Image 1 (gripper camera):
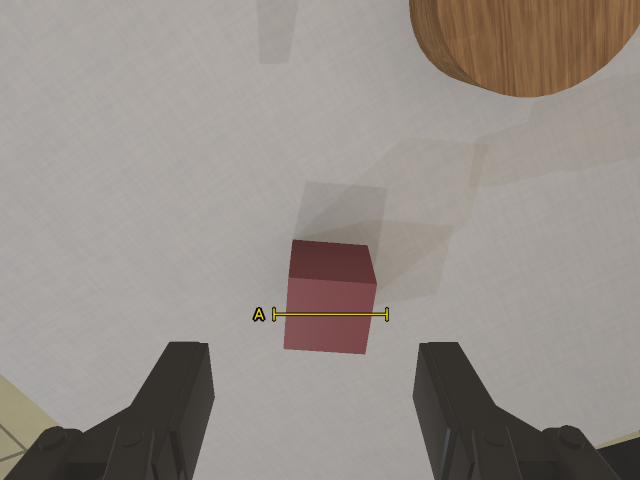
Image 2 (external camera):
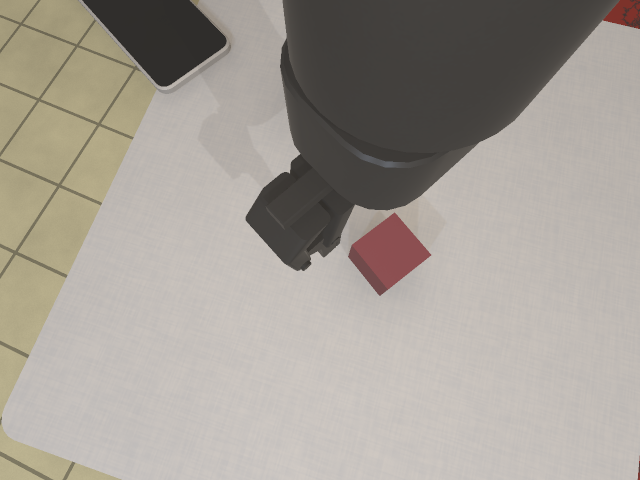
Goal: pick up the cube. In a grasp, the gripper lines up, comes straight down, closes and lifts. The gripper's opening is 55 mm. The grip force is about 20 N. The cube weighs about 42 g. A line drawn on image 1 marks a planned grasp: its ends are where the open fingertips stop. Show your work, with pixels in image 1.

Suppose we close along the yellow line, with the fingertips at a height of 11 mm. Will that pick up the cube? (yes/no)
Open fingertips: (273, 314) and (387, 314)
Way in: clear.
The fingers overlap it by 25 mm from their tips.
Width at the pads: 35 mm
Once gripped, the pads press on it head-on.
Weight: about 42 g
Center of mass: (327, 294), 15 mm horizontally from the middle of where it's gripped
The pads can hold that.
Answer: yes
